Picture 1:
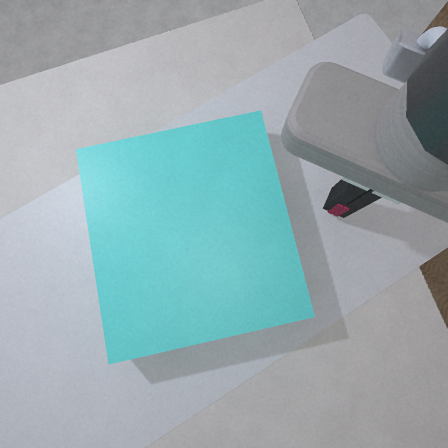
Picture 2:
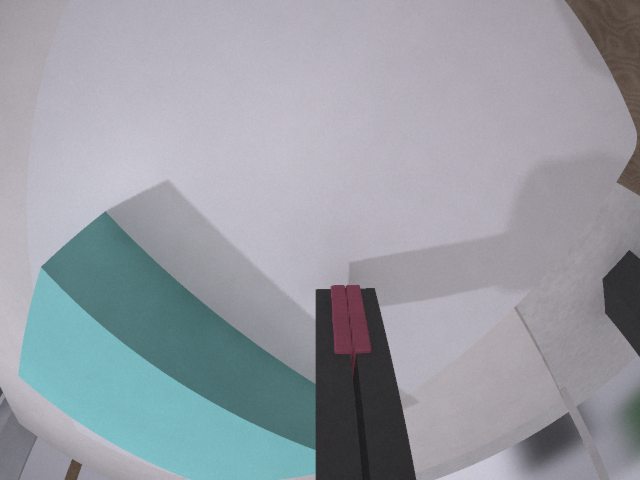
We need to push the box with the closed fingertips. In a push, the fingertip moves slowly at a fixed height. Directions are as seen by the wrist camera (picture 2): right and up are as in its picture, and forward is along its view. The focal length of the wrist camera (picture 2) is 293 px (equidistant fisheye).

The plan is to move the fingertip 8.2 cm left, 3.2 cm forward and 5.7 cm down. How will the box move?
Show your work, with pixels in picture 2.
The push goes from (343, 309) to (197, 383).
In picture 2, it goes mostly left.
The center of mass is at (161, 408). Projected to the push's height, it's at (165, 397).
The push's line passes through the center of mass.
Pushing left, through the center of mass, slides it with almost no turn.
Answer: It slides along with almost no turn.

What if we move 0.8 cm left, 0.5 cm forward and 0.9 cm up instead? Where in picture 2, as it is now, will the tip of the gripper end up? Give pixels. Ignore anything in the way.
(325, 286)

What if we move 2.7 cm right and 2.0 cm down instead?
(403, 351)

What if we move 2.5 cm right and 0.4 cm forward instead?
(399, 306)

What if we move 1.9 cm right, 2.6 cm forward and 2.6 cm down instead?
(376, 345)
